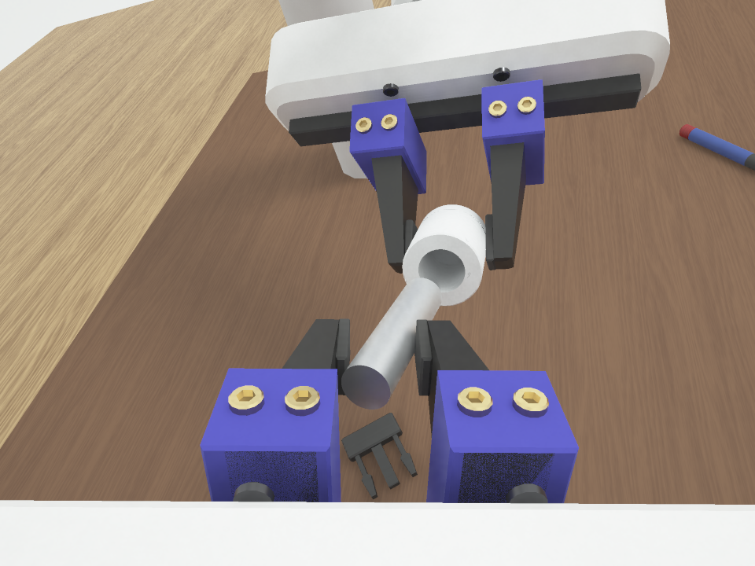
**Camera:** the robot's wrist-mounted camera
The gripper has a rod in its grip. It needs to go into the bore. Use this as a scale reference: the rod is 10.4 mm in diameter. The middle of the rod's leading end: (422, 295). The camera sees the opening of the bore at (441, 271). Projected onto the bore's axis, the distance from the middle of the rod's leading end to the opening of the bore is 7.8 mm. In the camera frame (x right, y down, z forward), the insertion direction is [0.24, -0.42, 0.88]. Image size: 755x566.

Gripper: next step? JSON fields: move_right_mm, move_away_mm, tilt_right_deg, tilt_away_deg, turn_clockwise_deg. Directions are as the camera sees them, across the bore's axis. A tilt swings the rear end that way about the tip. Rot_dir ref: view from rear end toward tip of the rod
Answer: {"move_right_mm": 2.5, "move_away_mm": -5.0, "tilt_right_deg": 6, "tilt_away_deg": -2, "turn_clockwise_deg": 0}
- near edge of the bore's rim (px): (448, 250)
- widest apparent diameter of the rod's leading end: 40 px
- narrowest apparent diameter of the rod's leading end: 34 px
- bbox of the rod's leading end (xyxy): [403, 277, 442, 313]
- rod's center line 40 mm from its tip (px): (369, 381)
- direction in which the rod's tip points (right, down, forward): [0.34, -0.41, 0.85]
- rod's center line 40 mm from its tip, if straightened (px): (389, 383)
